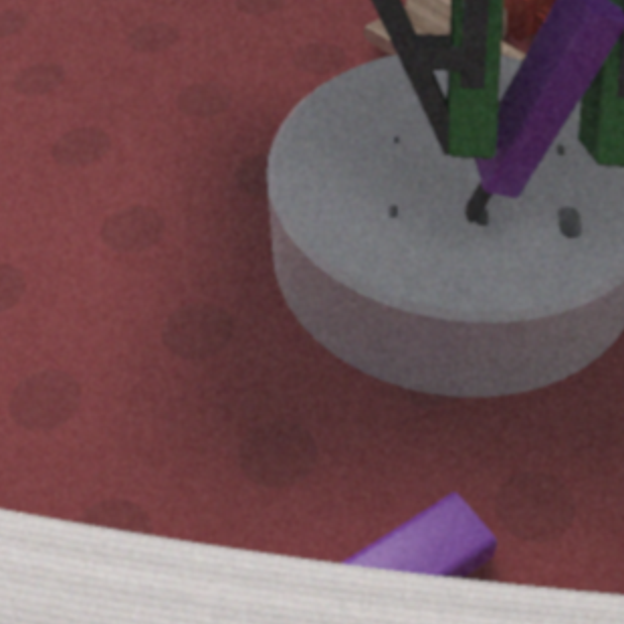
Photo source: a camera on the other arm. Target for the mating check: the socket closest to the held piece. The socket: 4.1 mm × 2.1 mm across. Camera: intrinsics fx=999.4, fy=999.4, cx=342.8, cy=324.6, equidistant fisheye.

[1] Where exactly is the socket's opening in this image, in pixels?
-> [482, 216]
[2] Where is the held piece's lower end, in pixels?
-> [468, 217]
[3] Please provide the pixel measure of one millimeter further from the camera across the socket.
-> 4.5
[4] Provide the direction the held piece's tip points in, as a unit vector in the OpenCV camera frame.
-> [-0.33, 0.62, 0.71]
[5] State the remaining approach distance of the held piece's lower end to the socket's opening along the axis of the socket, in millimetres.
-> 0 mm
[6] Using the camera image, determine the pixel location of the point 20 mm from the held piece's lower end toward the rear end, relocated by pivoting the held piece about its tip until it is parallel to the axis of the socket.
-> [481, 115]
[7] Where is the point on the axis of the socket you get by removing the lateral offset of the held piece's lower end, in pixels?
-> [482, 215]
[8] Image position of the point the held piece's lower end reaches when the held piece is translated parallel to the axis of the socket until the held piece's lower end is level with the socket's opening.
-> [468, 218]
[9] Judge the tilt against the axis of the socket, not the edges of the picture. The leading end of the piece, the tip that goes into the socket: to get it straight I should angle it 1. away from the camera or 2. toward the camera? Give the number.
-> 1
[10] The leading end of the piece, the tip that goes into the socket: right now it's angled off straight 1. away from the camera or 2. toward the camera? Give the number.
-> 2
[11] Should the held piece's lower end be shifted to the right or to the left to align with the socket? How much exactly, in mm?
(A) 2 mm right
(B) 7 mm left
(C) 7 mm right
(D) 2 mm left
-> A
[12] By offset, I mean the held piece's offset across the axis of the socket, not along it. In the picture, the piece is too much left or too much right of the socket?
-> Too much left
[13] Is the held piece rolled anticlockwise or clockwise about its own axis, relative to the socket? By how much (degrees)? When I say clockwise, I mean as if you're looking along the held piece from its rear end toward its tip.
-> Unclear from this view: probably between 15.0° clockwise and 15.0° anticlockwise. I'd look again from closer, or from another side.
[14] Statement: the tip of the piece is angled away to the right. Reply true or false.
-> false
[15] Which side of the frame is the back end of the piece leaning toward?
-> Right
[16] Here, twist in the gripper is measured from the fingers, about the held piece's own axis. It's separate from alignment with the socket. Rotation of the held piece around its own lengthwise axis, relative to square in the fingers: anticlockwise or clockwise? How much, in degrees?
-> Hard to tell from this view: somewhere between 3.0° anticlockwise and 33.0° anticlockwise. I'd look again from closer, or from another side.
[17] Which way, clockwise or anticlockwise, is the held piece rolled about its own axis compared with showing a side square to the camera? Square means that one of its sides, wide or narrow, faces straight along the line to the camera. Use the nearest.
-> Anticlockwise
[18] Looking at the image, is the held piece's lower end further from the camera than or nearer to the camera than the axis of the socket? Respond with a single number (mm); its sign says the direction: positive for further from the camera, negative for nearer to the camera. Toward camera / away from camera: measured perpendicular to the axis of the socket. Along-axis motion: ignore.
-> -1
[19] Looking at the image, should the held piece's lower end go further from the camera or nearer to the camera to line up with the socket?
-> Further
